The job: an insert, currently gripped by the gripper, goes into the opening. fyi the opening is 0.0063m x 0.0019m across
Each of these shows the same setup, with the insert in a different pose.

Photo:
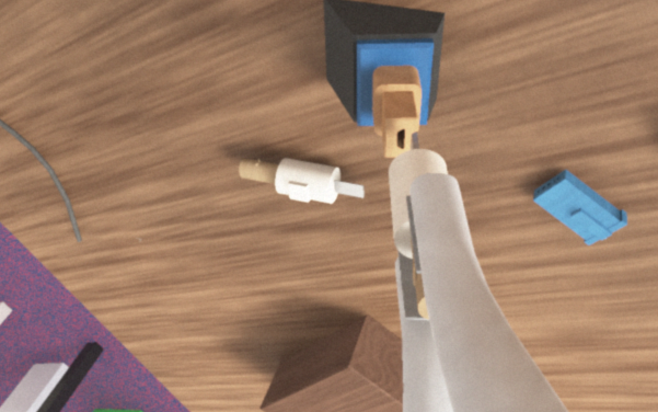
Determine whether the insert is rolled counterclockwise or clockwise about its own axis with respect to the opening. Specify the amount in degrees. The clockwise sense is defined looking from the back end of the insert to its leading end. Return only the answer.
2 degrees clockwise
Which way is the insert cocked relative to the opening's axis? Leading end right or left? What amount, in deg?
1 degree right
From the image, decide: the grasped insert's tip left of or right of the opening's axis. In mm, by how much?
2.8 mm right
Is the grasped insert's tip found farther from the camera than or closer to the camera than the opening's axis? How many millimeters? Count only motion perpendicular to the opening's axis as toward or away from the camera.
3.9 mm closer
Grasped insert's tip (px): (413, 140)
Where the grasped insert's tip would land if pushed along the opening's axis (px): (410, 124)

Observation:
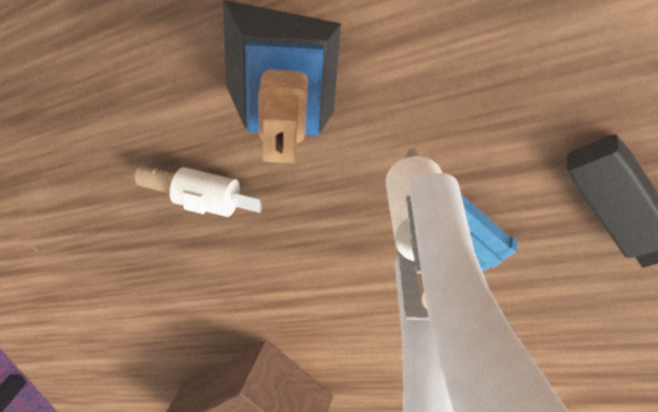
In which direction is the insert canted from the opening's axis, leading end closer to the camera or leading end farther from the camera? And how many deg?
5 degrees farther
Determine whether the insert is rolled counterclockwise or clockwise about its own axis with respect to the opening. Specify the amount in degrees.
20 degrees clockwise
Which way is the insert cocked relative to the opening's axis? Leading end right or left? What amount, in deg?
1 degree left
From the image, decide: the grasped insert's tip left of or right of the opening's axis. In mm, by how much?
29.9 mm right
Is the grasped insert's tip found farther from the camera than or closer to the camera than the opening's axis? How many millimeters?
3.5 mm farther
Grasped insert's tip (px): (408, 155)
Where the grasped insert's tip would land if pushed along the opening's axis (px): (407, 150)

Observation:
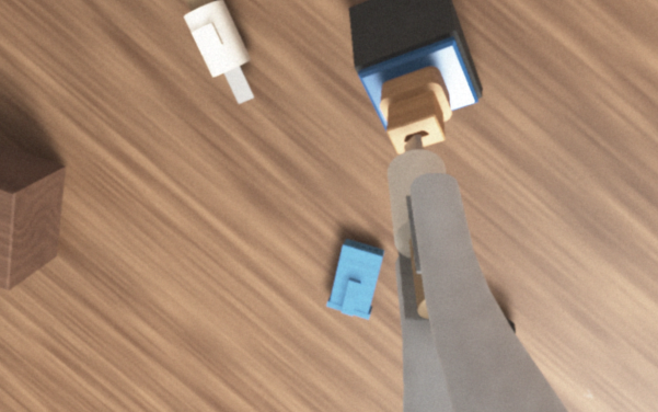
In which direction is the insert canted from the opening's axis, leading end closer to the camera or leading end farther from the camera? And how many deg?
4 degrees closer
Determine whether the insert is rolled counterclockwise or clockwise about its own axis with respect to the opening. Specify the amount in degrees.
29 degrees counterclockwise
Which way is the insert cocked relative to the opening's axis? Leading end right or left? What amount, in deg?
6 degrees left
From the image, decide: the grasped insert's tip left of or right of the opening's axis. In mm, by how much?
1.0 mm left
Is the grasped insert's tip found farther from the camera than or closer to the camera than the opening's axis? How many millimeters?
1.2 mm closer
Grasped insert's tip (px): (411, 141)
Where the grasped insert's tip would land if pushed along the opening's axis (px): (411, 131)

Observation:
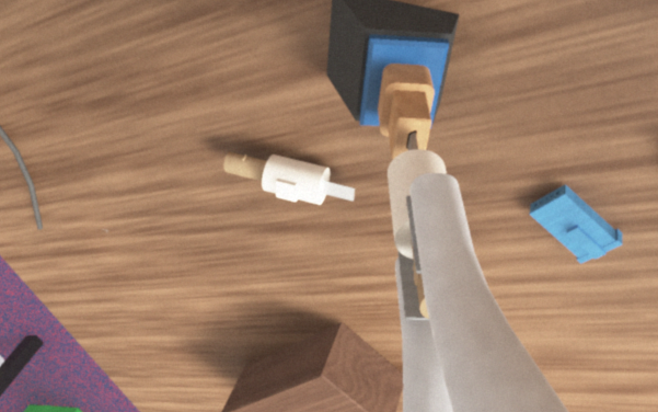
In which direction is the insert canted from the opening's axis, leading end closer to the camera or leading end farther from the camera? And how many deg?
0 degrees
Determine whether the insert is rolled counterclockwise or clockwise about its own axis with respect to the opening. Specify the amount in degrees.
0 degrees
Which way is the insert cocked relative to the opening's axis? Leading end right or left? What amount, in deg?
0 degrees
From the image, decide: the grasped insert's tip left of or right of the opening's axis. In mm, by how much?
0.0 mm
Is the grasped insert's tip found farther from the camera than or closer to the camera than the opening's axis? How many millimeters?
0.0 mm
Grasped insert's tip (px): (411, 141)
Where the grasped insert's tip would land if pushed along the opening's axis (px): (411, 140)

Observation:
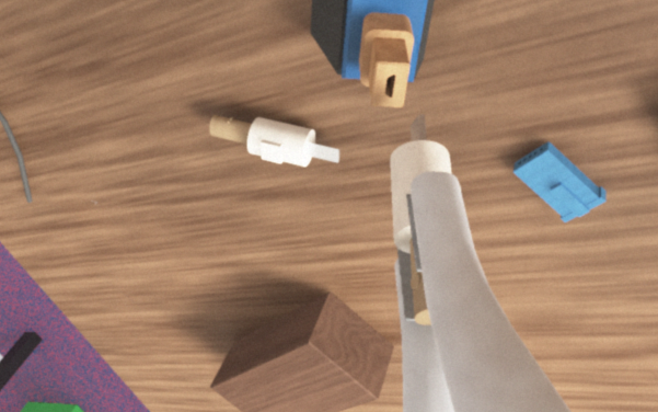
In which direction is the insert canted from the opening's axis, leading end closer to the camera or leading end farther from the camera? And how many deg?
12 degrees closer
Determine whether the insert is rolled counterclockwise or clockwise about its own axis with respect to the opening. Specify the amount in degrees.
17 degrees clockwise
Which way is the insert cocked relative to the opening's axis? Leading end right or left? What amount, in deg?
4 degrees right
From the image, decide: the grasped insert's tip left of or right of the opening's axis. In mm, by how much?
4.6 mm right
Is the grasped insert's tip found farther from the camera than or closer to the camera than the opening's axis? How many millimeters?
4.6 mm farther
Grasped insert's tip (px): (416, 121)
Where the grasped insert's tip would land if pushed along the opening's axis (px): (412, 99)

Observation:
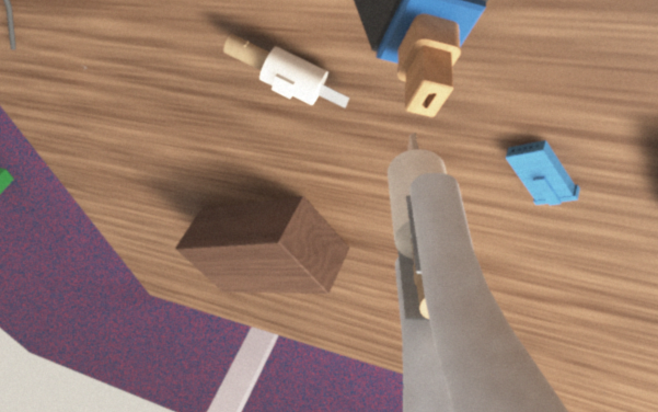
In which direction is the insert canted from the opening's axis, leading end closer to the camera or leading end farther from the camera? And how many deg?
16 degrees farther
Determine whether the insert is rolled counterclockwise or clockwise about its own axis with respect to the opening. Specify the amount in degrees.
12 degrees counterclockwise
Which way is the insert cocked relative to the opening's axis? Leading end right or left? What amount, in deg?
6 degrees left
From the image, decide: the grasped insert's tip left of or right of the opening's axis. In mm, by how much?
4.0 mm left
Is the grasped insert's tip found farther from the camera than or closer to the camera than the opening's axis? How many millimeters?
0.3 mm farther
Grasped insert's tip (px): (411, 141)
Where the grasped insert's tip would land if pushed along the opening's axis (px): (411, 101)

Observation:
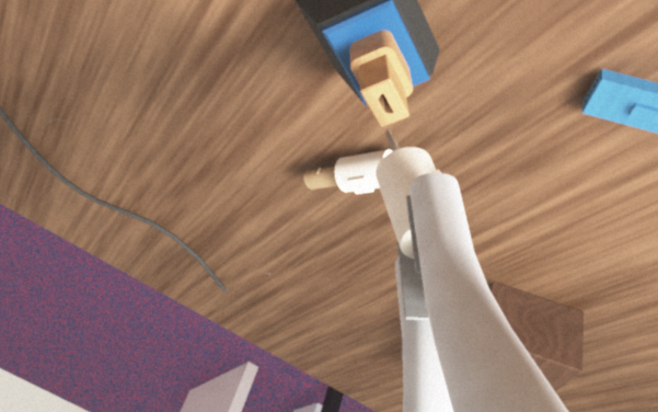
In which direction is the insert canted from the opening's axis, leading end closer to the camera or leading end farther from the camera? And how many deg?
6 degrees closer
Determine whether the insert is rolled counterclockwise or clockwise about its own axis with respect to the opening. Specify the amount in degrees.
1 degree clockwise
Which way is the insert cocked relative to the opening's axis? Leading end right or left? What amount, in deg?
10 degrees left
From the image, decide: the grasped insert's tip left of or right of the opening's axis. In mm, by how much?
0.4 mm right
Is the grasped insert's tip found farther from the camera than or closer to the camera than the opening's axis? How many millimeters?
1.6 mm farther
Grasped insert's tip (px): (390, 136)
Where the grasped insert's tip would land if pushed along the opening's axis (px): (387, 109)

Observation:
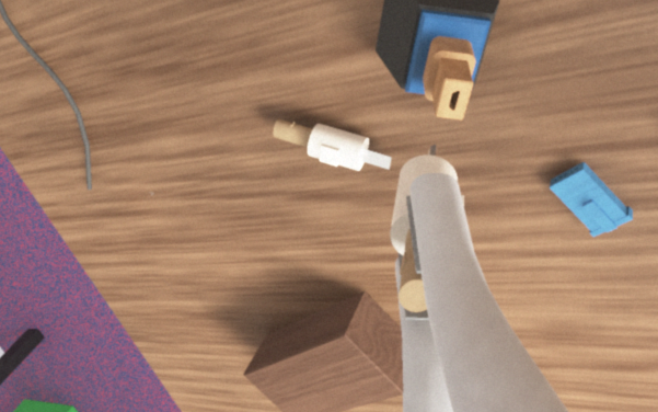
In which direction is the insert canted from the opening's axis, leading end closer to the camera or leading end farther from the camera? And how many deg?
6 degrees farther
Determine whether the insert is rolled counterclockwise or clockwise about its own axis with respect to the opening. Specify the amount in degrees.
4 degrees clockwise
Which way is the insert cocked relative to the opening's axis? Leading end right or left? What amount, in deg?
6 degrees right
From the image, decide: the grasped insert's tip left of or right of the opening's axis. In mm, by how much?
7.5 mm left
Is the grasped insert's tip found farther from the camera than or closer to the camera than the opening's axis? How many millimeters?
3.0 mm closer
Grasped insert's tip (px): (430, 153)
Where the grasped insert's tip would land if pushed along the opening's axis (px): (423, 95)
